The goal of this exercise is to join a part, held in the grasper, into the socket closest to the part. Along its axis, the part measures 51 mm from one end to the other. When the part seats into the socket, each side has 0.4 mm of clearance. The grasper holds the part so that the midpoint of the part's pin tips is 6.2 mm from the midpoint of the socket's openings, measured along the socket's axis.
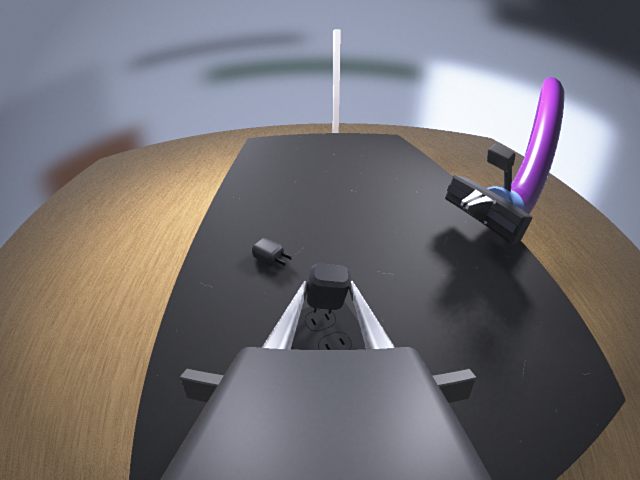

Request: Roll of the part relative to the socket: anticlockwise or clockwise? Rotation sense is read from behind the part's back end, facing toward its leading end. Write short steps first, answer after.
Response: Across its leading end, its midline runs from (313, 309) to (330, 311)
Matched to the socket, that would run from (314, 313) to (329, 308)
So it's rolled about 26° clockwise
Answer: clockwise

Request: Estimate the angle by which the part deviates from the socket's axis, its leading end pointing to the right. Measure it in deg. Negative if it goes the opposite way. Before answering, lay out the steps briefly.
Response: Leading end at (322, 310)
50 mm back along its center line: (331, 273)
If it were straight, that would be at (322, 269)
The difference has a component of 8.6 px to the right
At about 1.41 px/mm, that's 8.6 / 1.41 = 6.1 mm
Its back end leans asin(6.1 / 50) = 7° that way, so its leading end points to the left
Answer: -7

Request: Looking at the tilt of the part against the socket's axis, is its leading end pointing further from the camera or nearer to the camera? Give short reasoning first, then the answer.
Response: Leading end at (322, 310)
50 mm back along its center line: (331, 273)
If it were straight, that would be at (322, 269)
The difference has a component of 3.5 px nearer to the camera
At about 1.0 px/mm, that's 3.5 / 1.0 = 3.5 mm
Its back end leans asin(3.5 / 50) = 4° that way, so its leading end points further from the camera
Answer: further

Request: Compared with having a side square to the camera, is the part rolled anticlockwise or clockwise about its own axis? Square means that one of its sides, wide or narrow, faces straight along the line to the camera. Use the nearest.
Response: anticlockwise

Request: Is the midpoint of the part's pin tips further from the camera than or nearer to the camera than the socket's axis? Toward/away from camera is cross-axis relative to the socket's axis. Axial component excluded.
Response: further

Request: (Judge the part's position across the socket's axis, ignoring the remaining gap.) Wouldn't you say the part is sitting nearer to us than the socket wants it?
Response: No

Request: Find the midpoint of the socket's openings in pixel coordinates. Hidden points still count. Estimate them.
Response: (320, 319)

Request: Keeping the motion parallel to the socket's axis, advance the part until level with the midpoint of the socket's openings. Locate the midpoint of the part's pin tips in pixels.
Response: (322, 314)
